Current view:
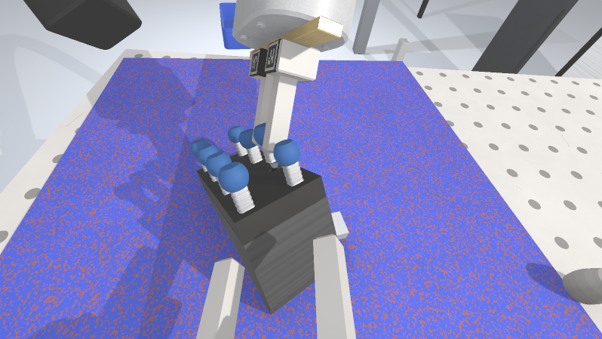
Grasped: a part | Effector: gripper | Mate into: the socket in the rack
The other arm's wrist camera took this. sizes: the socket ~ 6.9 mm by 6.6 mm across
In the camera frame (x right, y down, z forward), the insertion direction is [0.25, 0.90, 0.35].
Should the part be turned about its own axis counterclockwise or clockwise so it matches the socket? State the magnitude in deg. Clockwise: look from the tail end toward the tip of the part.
Unclear from this view: somewhere between 45 degrees clockwise and 14 degrees counterclockwise. I'd look again from closer, or from another side.

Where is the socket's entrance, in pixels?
(273, 169)

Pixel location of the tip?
(275, 167)

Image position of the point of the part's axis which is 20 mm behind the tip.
(267, 140)

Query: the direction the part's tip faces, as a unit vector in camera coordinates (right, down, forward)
[0.25, 0.90, 0.35]

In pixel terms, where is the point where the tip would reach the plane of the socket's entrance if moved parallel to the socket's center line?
(276, 169)
